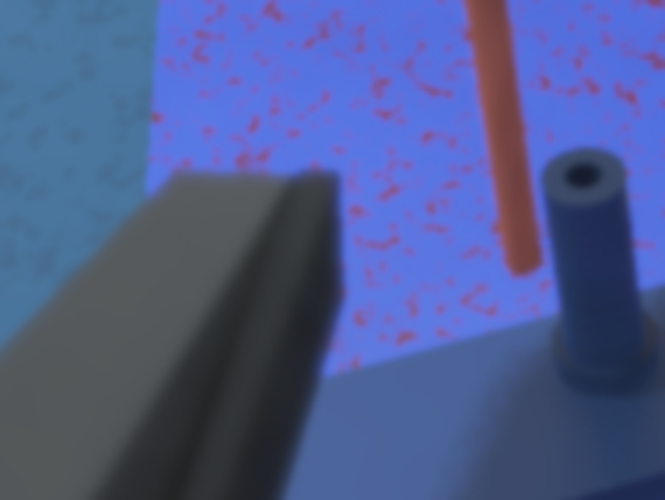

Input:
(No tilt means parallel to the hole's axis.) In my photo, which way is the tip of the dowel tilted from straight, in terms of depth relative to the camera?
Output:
Toward the camera

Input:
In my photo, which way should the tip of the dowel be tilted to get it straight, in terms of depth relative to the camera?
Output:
Away from the camera

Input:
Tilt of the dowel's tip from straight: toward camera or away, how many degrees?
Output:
Toward, 2°

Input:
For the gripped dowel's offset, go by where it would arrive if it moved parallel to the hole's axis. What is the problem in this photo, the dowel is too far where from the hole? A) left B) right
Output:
A

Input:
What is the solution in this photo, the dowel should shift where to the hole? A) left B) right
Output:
B

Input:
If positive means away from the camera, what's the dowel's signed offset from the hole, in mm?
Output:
-18 mm

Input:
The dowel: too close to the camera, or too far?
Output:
Too close
